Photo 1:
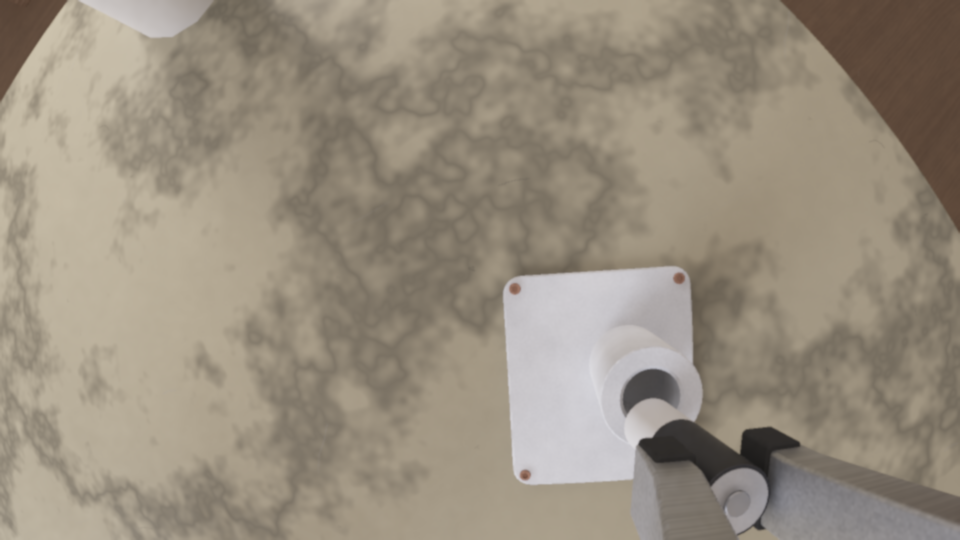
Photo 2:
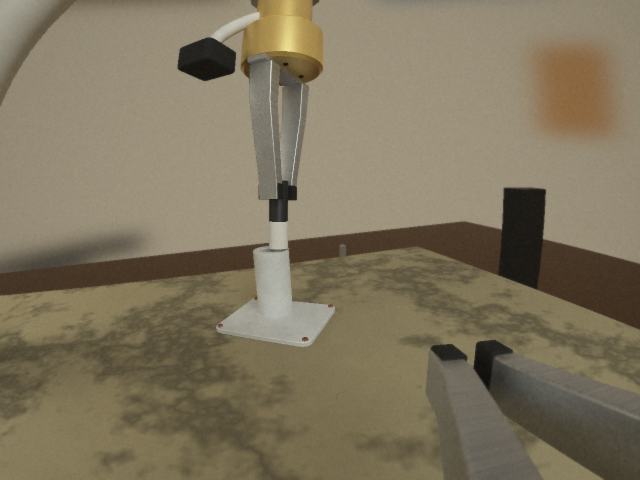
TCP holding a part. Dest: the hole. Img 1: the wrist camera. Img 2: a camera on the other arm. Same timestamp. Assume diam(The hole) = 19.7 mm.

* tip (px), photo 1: [650, 424]
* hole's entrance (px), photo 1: [652, 398]
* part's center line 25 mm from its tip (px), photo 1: [676, 448]
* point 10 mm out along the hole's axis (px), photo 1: [657, 405]
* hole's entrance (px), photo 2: [270, 249]
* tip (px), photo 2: [278, 248]
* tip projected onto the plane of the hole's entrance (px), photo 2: [278, 250]
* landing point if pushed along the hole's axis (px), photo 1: [649, 423]
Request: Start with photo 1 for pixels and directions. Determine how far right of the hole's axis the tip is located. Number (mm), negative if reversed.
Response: -0.4
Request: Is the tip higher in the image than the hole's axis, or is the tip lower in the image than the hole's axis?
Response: lower
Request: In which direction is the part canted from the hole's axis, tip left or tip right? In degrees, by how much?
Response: 8.3° left
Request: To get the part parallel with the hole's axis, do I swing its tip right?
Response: yes
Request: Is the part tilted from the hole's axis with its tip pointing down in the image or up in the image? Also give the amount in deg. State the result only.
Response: 0.3° down
